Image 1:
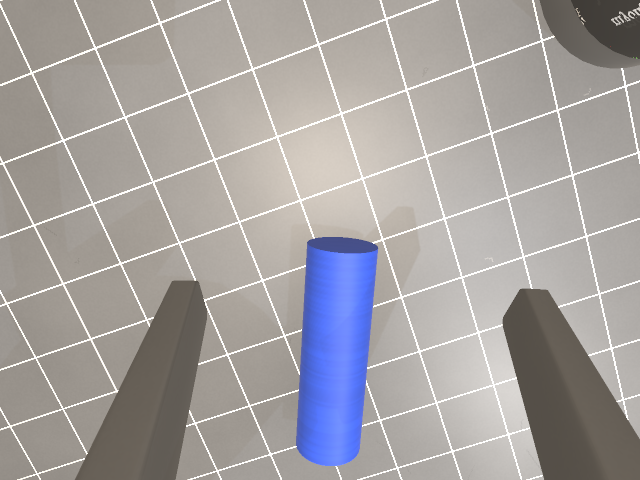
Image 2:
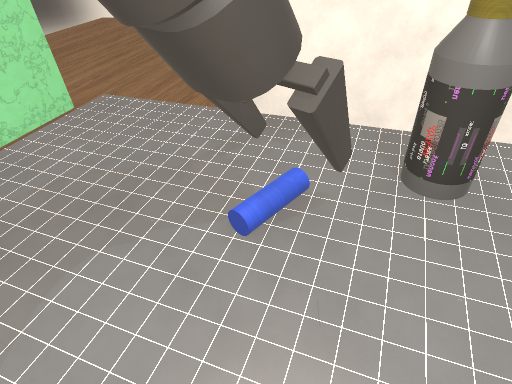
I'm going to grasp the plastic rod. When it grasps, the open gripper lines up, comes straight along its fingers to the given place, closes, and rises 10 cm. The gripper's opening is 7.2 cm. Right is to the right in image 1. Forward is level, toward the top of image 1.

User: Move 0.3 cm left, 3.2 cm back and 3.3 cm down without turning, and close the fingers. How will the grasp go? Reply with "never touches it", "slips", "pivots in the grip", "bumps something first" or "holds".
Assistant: holds

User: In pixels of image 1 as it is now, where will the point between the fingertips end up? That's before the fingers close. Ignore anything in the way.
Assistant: [336, 357]

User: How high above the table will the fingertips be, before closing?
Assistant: 1.4 cm
